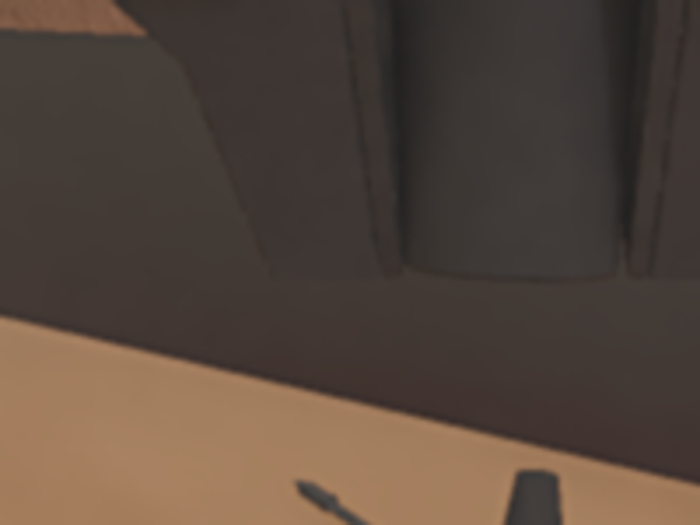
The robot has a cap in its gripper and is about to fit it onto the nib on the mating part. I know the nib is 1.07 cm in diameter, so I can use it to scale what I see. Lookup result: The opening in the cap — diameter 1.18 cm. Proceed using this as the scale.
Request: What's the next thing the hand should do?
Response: Shift the cap 2.8 mm right and 2.7 mm closer to the camera. Then push it straight on.
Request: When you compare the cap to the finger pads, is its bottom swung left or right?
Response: Left
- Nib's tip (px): (537, 475)
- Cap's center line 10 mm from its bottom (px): (515, 64)
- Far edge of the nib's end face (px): (537, 468)
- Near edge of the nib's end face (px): (537, 481)
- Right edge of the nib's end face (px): (559, 476)
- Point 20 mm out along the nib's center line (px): (567, 107)
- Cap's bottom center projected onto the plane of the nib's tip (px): (499, 461)
